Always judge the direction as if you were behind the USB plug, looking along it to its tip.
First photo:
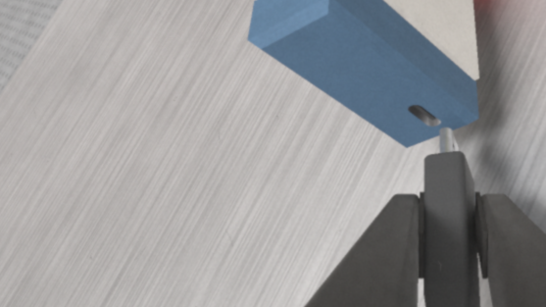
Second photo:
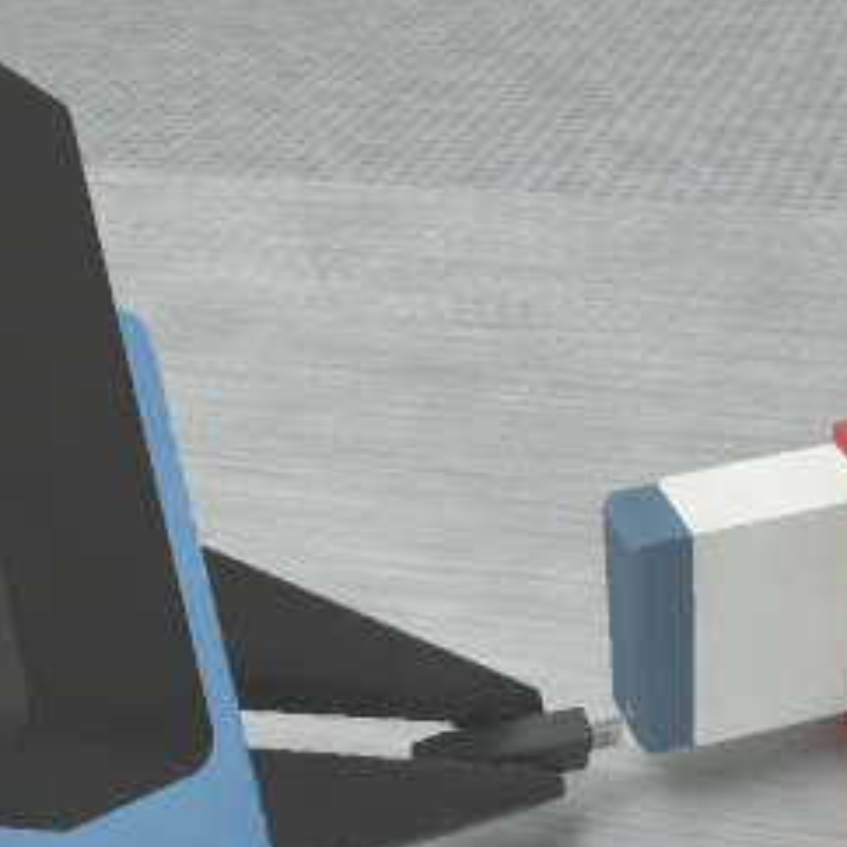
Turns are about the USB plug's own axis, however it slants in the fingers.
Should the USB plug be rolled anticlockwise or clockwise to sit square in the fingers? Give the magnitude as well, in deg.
13.3° clockwise
